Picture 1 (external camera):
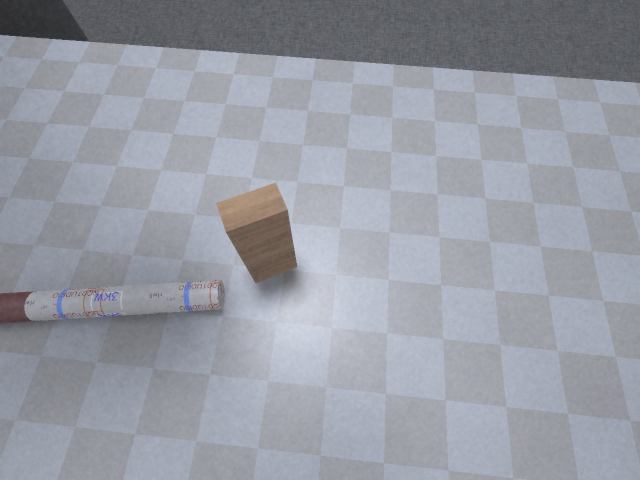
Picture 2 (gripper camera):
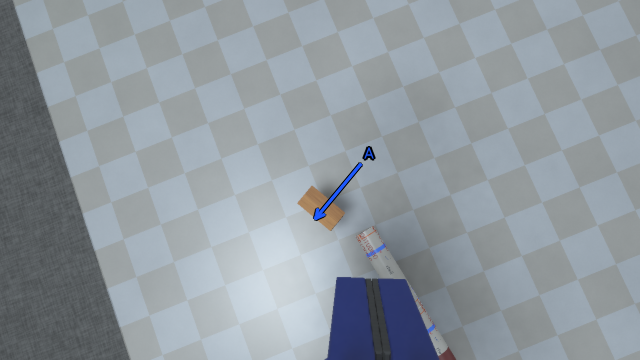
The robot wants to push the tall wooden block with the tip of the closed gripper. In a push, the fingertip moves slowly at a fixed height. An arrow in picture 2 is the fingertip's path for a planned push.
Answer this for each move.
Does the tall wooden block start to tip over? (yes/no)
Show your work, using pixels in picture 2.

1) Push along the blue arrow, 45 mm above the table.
Center of mass: [322, 210]
Path: [360, 164] to [315, 218]
The push is 45 mm up, and the edge of the base is 7 mm past the center of mass.
Tipping takes table friction over about 0.2, and most tables have more.
Answer: yes
